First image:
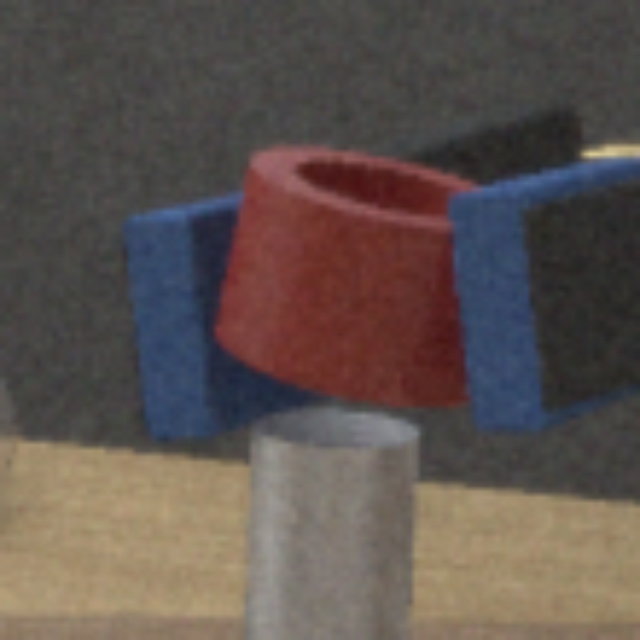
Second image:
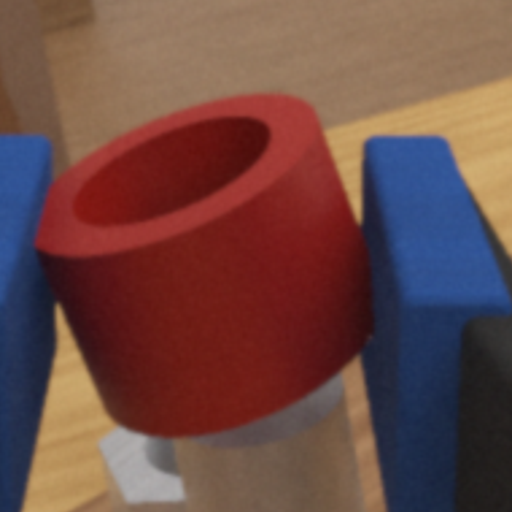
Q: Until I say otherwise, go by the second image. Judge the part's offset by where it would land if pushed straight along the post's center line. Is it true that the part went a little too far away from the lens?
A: No
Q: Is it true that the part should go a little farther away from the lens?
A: Yes
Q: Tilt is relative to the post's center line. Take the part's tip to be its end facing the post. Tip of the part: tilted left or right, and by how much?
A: Right by 10°
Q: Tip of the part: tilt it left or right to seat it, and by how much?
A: Left by 10°
